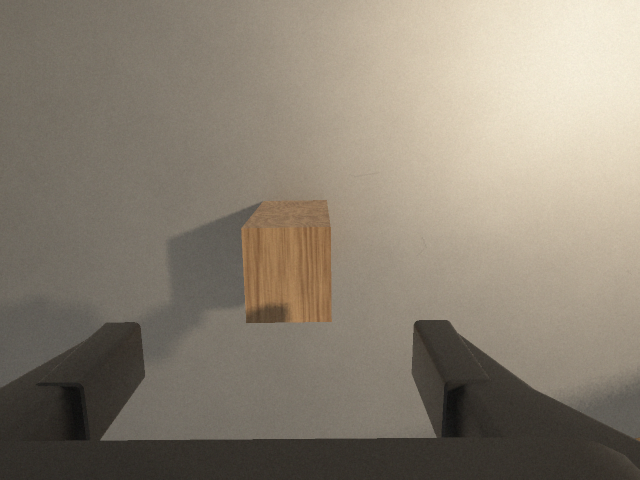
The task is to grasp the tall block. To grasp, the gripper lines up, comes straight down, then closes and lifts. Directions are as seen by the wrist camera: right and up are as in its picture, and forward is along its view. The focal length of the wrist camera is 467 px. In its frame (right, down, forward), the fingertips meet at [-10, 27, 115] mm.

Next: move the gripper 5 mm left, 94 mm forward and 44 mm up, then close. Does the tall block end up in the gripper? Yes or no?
Yes
